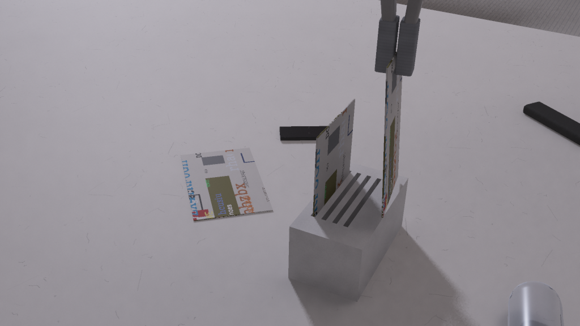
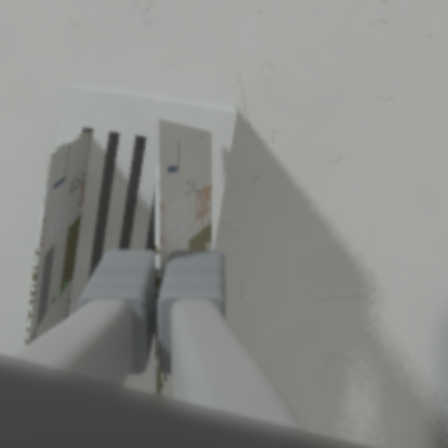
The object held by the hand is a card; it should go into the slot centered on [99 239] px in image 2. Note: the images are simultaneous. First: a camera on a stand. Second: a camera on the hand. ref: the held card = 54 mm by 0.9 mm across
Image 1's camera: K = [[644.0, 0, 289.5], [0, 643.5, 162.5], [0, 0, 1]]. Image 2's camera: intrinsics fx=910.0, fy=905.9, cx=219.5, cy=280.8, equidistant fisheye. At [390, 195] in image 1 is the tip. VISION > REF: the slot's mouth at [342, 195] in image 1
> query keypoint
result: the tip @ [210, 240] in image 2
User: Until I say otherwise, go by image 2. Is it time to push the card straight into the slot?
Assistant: Not yet. Swing the card's tail end 4.8 degrees right and 5.9 degrees toward the bottom of the picture, pivoting on its tip. Roll it 9.4 degrees clockwise, as seen from its tail end. Shift the card 28.5 mm left and 0.7 mm toward the bottom of the picture. Then push it straight in.
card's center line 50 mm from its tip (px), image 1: [393, 116]
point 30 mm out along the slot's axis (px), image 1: [345, 152]
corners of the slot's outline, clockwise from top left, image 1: [357, 172], [361, 173], [325, 220], [321, 219]
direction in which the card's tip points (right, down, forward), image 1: [0.03, 0.91, 0.42]
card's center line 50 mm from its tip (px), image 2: [185, 264]
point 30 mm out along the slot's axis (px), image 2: [81, 265]
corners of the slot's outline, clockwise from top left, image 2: [109, 130], [120, 132], [90, 342], [80, 340]
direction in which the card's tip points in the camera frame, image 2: [0.08, -0.14, 0.99]
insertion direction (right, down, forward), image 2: [0.00, -0.24, 0.97]
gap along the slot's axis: 5.3 mm
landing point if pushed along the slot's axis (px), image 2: [210, 236]
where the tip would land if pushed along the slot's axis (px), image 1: [389, 203]

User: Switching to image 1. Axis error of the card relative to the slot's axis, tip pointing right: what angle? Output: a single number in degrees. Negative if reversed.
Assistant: 3.9

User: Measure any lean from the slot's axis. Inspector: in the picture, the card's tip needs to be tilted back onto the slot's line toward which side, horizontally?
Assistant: Left
